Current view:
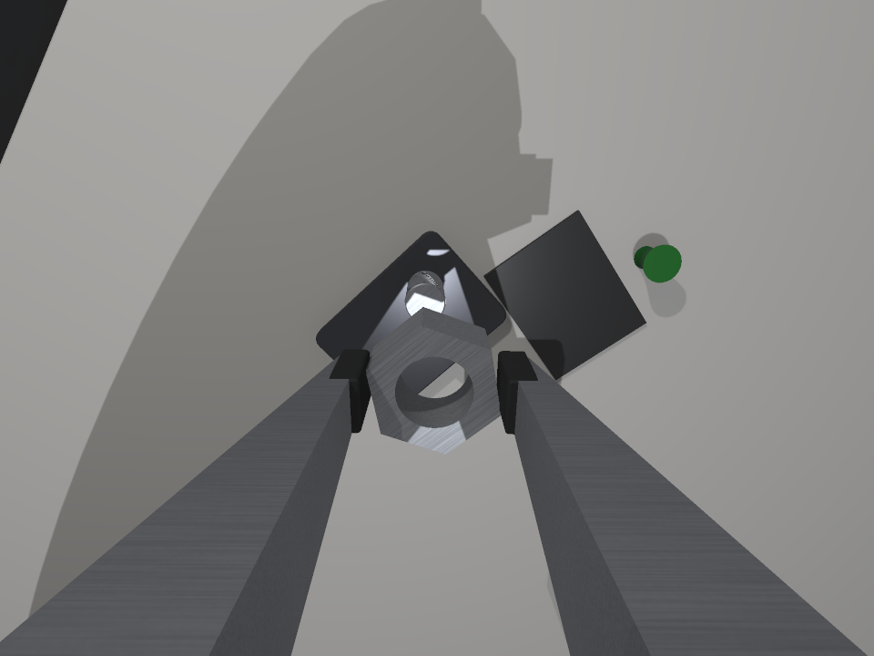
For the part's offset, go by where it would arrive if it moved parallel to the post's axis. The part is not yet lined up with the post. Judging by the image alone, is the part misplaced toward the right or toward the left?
Toward the right
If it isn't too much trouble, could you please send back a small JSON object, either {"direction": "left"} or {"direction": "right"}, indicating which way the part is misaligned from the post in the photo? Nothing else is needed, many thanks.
{"direction": "right"}
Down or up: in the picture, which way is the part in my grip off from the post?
up
